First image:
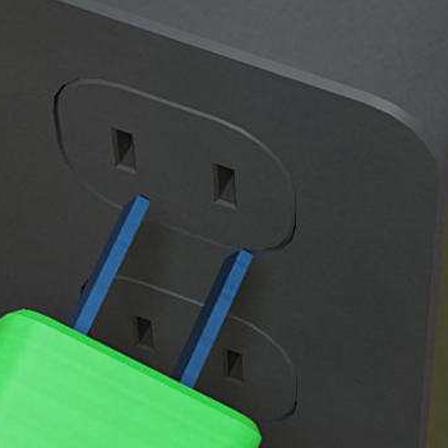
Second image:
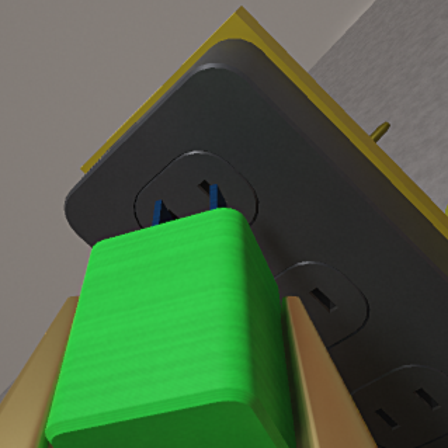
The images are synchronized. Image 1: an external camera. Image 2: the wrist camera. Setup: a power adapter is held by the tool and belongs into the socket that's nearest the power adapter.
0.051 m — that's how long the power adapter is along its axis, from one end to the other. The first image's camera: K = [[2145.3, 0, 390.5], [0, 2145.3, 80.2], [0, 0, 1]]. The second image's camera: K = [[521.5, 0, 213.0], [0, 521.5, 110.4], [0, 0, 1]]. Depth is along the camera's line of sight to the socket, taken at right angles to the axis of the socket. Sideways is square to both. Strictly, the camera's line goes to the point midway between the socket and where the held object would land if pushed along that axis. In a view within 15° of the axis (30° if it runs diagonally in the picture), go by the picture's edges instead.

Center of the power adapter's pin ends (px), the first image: (189,227)
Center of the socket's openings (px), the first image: (173,168)
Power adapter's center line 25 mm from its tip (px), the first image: (91,435)
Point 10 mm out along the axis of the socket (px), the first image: (134,233)
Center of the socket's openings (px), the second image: (194,208)
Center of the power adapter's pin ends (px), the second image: (191,201)
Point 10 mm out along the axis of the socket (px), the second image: (183,232)
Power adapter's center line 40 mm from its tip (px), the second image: (182,382)
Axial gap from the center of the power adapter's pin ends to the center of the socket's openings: 9.3 mm
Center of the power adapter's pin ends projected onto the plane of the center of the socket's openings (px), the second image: (200,181)
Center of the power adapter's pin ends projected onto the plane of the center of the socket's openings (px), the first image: (225,165)
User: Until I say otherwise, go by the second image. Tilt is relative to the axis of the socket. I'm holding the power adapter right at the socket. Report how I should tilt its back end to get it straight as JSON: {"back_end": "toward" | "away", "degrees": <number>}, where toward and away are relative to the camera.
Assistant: {"back_end": "toward", "degrees": 6.9}
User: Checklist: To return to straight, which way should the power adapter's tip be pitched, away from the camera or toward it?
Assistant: The tip should be pitched 6.9° away from the camera.
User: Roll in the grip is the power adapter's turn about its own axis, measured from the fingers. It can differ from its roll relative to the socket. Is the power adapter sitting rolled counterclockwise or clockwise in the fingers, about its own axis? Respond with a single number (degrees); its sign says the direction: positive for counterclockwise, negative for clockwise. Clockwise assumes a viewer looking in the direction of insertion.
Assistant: 20.7
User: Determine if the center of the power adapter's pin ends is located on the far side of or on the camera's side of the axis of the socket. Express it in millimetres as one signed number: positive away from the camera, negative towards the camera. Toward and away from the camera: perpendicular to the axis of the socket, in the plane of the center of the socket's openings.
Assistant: -7.7
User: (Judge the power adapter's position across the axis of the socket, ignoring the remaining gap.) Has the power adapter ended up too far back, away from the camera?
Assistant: No
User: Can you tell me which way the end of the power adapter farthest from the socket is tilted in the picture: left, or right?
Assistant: Right
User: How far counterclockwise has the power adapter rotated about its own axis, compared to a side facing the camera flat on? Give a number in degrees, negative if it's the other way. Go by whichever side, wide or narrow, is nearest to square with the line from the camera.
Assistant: 24.2
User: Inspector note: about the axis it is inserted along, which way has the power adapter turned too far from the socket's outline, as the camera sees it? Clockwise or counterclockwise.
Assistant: clockwise
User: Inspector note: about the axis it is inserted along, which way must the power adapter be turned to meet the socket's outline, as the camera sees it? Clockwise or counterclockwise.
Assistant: counterclockwise
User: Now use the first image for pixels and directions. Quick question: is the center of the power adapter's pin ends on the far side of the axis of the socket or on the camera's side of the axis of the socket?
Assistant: Camera's side
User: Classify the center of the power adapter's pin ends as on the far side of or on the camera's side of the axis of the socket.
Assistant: Camera's side
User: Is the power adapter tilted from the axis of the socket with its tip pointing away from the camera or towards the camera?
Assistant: Towards
